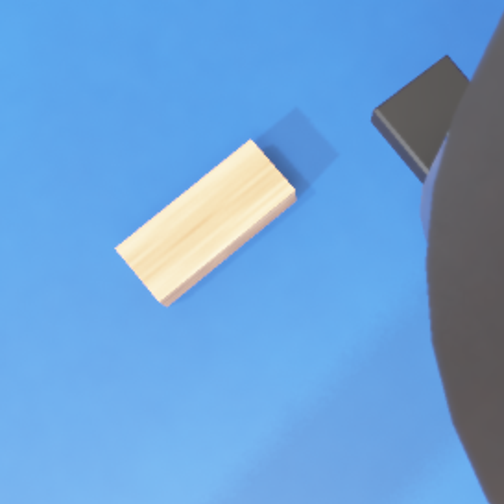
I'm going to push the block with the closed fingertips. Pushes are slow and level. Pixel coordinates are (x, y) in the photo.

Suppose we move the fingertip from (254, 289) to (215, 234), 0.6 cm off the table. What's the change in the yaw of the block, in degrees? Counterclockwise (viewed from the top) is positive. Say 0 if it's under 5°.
0

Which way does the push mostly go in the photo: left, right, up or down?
up
